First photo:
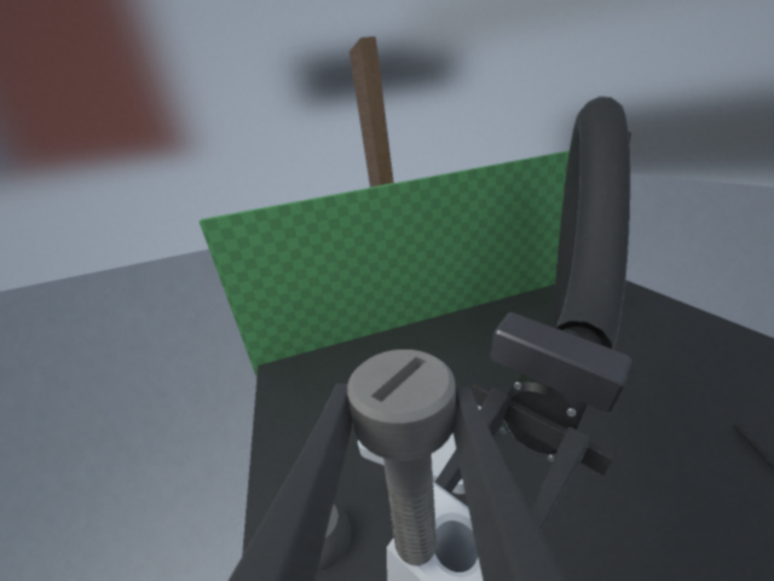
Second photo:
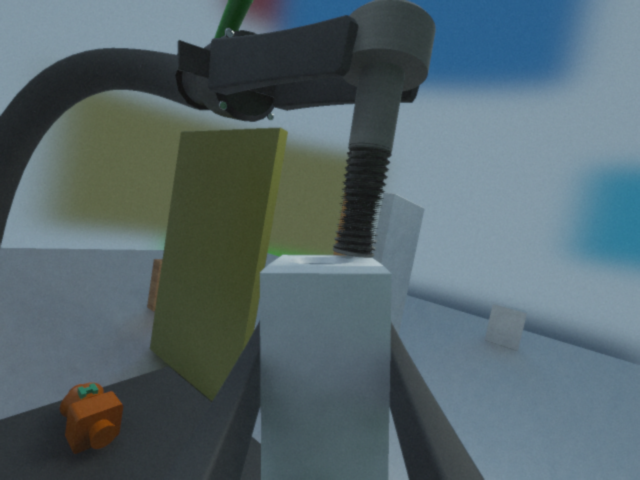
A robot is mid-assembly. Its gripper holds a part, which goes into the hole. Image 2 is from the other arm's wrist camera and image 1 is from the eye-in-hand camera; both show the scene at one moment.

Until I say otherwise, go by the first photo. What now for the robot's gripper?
Tilt the part's tail end 6 deg to the right and 6 deg nearer to the camera, pivoting on its tip. Shift the part 14.7 mm to the right and 4.8 mm further from the camera. Then slide it straight in.
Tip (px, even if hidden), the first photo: [415, 543]
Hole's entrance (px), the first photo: [456, 542]
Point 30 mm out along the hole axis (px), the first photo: [464, 501]
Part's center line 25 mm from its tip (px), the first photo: [411, 500]
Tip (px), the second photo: [353, 253]
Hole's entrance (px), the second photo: [321, 260]
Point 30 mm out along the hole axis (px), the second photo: [321, 169]
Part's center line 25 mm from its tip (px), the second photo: [364, 185]
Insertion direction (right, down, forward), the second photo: [0.00, 1.00, 0.05]
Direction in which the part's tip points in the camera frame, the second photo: [-0.15, 0.98, 0.10]
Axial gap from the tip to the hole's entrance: 1.2 mm
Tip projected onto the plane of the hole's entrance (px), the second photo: [353, 257]
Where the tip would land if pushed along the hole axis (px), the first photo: [415, 545]
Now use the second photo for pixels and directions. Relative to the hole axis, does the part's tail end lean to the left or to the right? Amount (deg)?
8 deg right
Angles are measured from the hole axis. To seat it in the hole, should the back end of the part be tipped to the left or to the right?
left
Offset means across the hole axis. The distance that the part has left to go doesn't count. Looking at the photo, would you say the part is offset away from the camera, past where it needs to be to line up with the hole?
Yes
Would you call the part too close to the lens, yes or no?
No
